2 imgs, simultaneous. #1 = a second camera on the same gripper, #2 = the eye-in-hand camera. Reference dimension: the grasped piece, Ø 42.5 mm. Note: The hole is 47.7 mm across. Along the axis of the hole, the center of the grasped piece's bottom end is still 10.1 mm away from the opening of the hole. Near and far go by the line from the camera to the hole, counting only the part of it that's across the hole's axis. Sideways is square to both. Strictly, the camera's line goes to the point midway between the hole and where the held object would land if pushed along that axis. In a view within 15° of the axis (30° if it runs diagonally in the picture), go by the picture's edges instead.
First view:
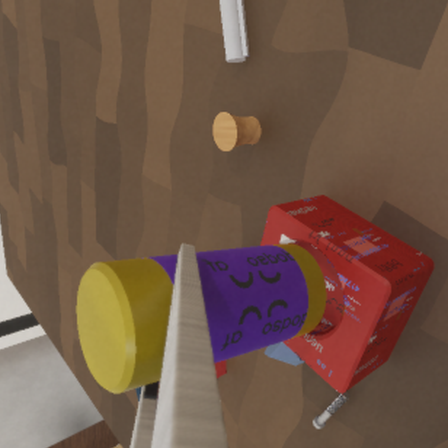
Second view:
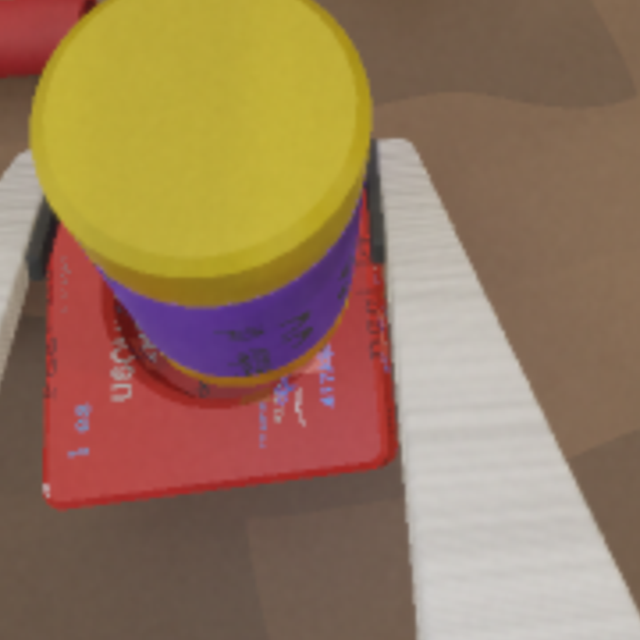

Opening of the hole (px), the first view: (301, 290)
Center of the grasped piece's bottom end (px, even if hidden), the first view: (293, 288)
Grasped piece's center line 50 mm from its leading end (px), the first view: (203, 307)
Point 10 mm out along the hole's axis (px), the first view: (287, 296)
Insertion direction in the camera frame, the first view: [0.71, -0.22, 0.67]
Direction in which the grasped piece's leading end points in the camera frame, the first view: [0.72, -0.08, 0.68]
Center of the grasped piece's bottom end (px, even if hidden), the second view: (246, 277)
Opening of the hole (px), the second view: (225, 278)
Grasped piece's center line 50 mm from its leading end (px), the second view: (227, 202)
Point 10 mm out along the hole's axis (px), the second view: (215, 270)
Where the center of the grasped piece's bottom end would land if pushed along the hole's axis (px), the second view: (254, 284)
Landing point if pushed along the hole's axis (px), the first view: (307, 282)
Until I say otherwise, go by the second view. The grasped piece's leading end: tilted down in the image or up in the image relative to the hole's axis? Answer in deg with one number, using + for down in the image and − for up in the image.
5
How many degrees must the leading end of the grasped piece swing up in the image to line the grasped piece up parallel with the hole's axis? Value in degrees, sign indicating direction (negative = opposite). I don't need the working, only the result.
5
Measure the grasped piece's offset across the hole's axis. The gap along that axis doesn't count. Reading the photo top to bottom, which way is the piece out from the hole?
Toward the bottom
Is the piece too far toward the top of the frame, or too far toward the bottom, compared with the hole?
Too far toward the bottom
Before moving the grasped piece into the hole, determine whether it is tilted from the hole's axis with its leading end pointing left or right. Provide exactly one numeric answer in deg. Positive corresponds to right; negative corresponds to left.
-6
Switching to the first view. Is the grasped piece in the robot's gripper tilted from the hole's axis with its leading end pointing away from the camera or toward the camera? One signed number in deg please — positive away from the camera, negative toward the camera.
3
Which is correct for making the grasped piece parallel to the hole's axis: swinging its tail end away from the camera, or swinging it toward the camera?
Away
